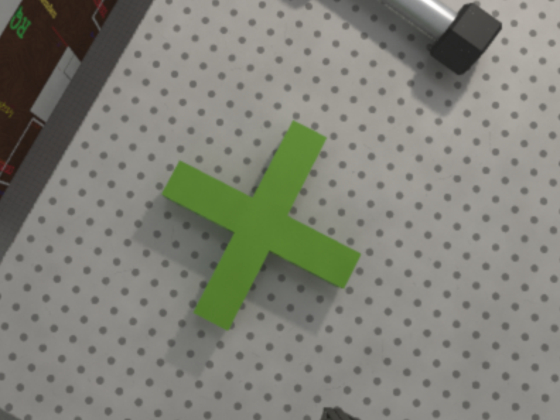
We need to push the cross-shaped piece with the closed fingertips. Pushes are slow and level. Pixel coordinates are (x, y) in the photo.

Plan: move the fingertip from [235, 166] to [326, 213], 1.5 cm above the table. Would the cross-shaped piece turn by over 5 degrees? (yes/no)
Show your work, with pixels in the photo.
In the photo, it goes mostly right.
The center of mass is at [259, 225].
The push's line passes above the center of mass.
Pushing right, above the center of mass, turns it clockwise.
Answer: yes
